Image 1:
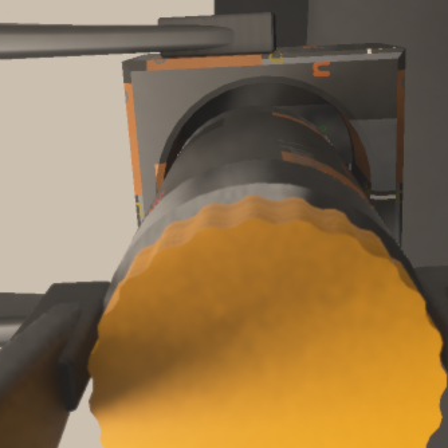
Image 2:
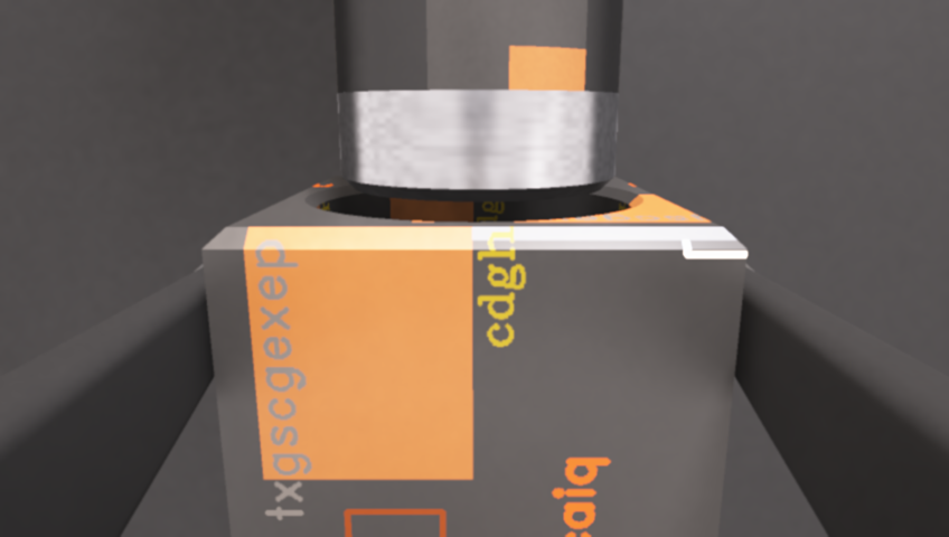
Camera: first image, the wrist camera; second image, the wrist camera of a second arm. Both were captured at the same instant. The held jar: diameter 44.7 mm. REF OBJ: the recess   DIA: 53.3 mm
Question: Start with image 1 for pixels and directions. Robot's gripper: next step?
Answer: It's lined up and straight, so guide it straight in.
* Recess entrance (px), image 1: (267, 191)
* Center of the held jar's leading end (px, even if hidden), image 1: (258, 195)
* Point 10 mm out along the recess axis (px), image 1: (268, 199)
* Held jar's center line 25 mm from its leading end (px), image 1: (259, 219)
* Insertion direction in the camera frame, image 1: [0.00, -0.34, 0.94]
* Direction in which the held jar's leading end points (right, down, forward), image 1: [0.00, -0.34, 0.94]
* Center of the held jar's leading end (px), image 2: (477, 185)
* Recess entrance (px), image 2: (474, 194)
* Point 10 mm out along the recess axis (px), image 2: (474, 135)
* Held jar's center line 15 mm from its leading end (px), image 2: (477, 92)
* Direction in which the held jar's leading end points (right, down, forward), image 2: [0.00, 0.97, 0.24]
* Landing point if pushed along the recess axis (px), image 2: (477, 196)
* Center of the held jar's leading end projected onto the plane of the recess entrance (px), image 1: (258, 194)
